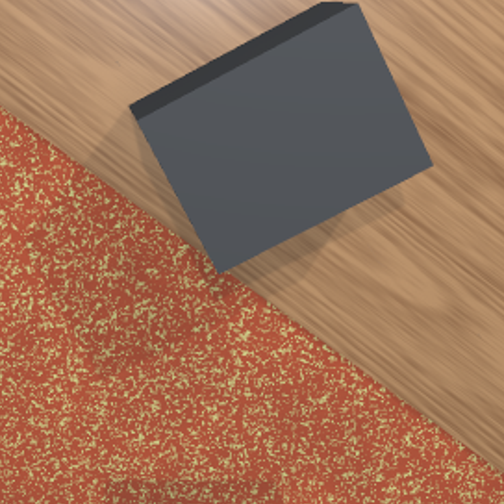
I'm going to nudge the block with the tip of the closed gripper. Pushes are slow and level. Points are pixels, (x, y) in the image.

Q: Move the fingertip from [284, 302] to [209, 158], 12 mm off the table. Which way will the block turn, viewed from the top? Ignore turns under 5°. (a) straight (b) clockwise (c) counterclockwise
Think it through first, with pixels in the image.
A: In the image, it goes mostly up.
The center of mass is at [271, 133]. Projected to the push's height, it's at [266, 129].
The push's line passes left of the center of mass.
Pushing up, left of the center of mass, turns it clockwise.
Answer: b
